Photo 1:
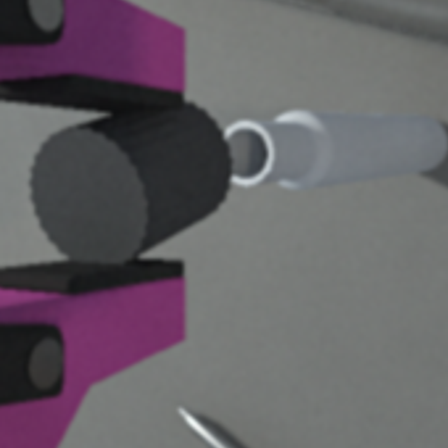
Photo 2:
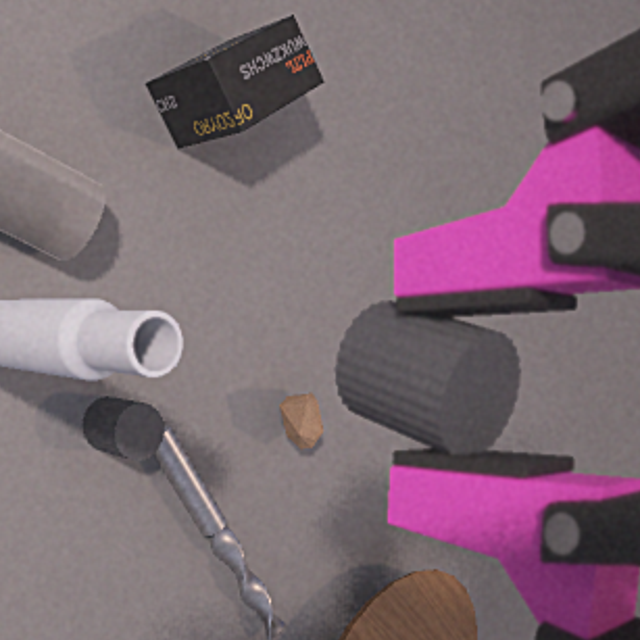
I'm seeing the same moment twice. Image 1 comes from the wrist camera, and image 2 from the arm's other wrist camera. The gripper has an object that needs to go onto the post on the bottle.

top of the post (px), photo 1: (245, 153)
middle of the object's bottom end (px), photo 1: (177, 160)
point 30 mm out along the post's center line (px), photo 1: (152, 158)
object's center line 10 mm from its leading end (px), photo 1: (134, 179)
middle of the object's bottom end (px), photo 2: (377, 358)
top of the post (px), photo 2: (156, 344)
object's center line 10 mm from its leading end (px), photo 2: (428, 377)
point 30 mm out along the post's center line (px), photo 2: (267, 352)
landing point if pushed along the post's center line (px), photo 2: (210, 347)
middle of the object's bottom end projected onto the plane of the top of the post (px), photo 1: (304, 152)
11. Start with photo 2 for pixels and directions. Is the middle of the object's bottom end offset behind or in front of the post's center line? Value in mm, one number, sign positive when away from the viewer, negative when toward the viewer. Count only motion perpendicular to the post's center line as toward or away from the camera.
11.9
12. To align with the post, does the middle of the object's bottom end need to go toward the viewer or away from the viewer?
toward
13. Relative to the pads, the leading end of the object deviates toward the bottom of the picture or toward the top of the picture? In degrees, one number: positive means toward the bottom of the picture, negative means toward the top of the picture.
-15
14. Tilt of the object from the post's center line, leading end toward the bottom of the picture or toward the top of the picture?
up
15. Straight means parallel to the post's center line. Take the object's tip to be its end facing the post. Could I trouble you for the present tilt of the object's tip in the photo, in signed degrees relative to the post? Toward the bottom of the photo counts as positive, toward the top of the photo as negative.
-12°
